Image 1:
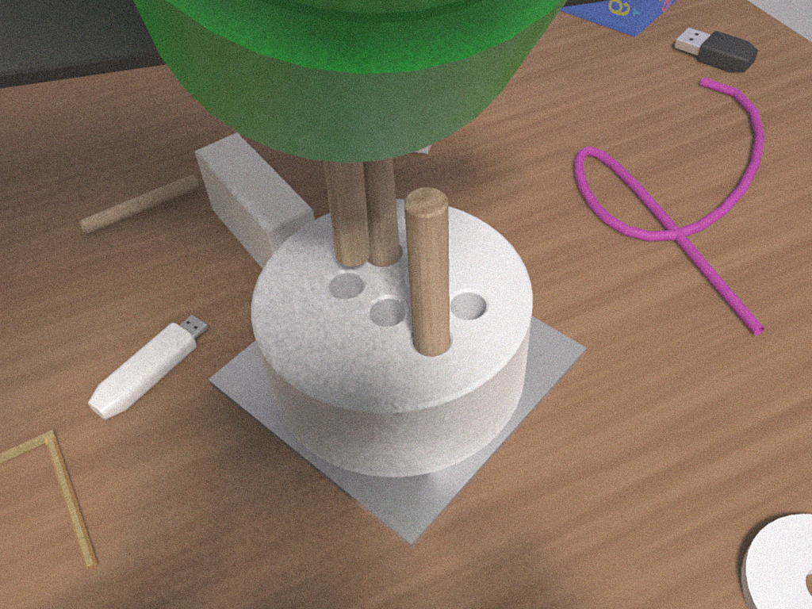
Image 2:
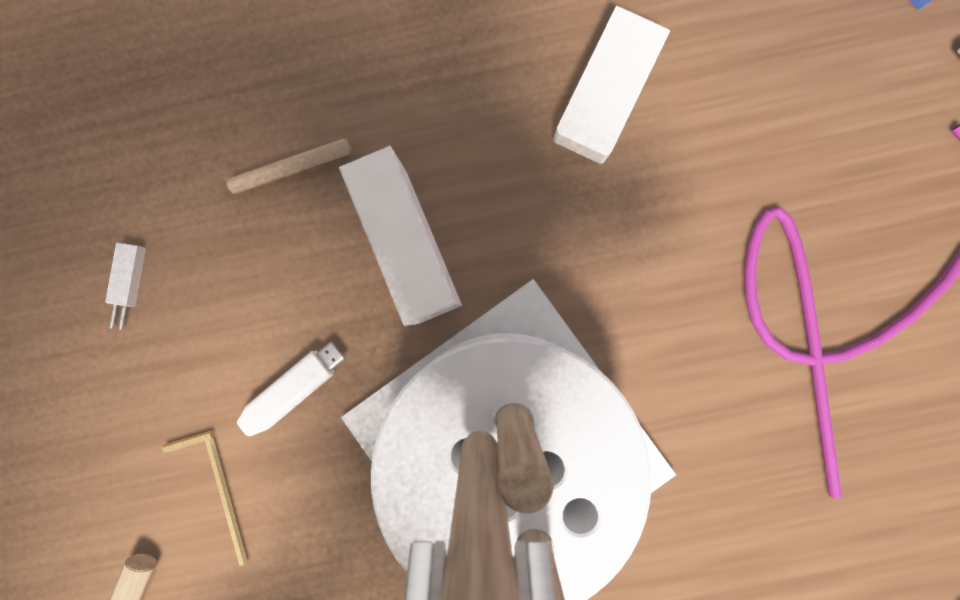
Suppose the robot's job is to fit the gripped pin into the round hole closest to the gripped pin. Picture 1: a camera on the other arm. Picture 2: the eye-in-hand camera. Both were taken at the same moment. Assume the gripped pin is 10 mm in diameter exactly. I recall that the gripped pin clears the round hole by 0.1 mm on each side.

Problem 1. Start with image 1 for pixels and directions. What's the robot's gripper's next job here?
Move the gripped pin 3.2 mm left and 4.4 mm toward the camera. Then slide it straight in.
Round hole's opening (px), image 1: (346, 284)
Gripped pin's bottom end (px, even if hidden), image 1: (352, 255)
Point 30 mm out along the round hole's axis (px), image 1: (333, 207)
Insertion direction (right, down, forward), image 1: [0.05, 0.65, 0.76]
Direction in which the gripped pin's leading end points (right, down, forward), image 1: [0.02, 0.65, 0.76]
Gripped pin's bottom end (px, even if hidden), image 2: (480, 448)
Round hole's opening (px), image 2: (468, 456)
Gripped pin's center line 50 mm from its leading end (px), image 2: (480, 533)
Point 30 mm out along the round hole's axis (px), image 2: (461, 496)
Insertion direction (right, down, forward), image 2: [0.03, 0.03, 1.00]
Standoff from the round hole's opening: 7.0 mm
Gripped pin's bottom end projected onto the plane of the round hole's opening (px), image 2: (480, 441)
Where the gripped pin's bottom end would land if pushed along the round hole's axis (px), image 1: (355, 271)
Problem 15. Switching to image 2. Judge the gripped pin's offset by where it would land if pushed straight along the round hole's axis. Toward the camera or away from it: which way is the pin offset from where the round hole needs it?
Toward
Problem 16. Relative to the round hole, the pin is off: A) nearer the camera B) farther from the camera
A
